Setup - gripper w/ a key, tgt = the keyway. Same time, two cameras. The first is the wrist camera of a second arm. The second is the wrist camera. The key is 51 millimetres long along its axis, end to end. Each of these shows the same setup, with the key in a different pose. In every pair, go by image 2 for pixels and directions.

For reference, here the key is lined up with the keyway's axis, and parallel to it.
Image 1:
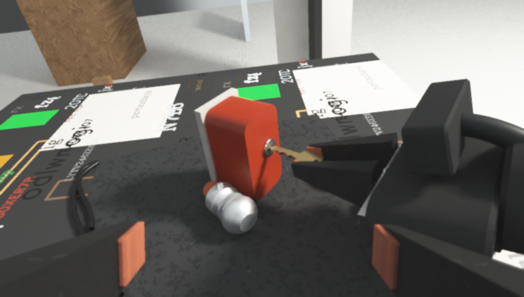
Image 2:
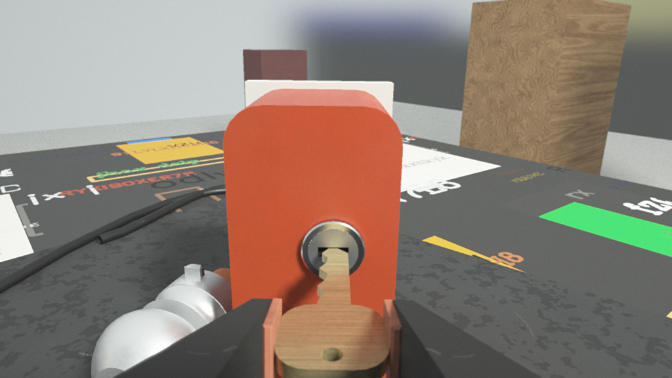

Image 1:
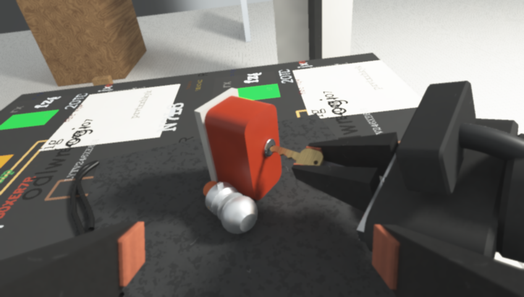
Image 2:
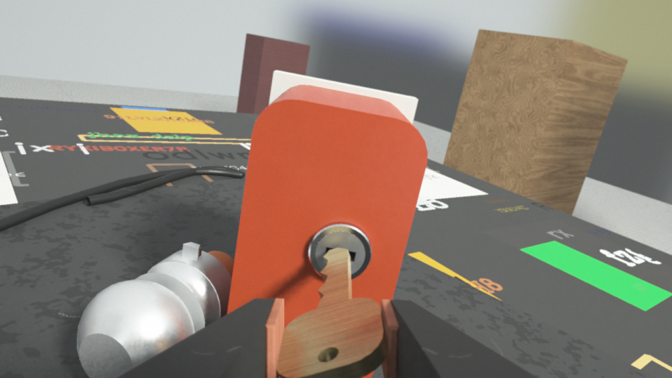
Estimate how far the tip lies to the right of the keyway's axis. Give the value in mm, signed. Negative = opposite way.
-1.4
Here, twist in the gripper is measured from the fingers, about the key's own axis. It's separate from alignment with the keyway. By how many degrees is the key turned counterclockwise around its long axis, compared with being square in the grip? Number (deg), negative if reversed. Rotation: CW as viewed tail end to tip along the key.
19.6
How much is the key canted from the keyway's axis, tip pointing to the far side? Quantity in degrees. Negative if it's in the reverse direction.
0.1
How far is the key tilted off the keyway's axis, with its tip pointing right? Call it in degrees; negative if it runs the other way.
0.6

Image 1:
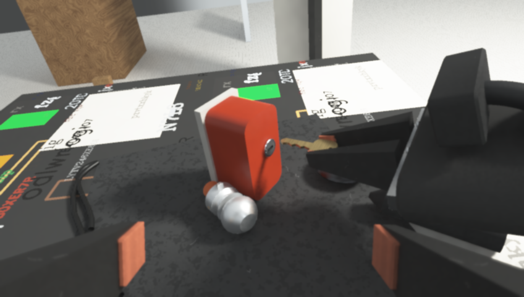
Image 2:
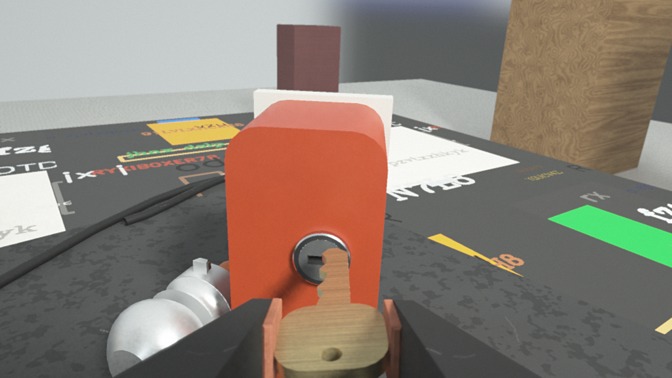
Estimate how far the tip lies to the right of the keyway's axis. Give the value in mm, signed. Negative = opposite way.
2.9
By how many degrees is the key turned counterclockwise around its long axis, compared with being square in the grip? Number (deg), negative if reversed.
4.7
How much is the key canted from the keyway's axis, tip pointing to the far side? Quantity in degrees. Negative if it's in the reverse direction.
3.6
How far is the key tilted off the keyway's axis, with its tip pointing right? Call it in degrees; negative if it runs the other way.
-3.7

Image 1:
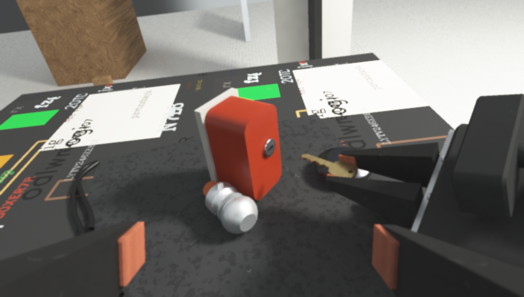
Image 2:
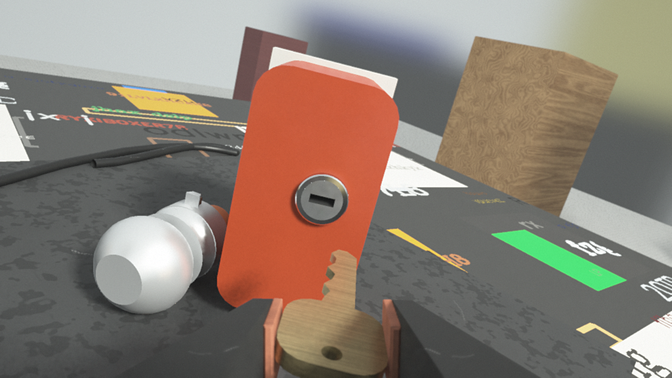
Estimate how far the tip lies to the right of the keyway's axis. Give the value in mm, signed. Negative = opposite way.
6.5
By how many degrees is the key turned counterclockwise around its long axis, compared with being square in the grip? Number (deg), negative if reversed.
-13.1
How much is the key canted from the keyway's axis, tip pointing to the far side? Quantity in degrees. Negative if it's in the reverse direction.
1.0
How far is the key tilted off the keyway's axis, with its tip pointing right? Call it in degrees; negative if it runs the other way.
3.5
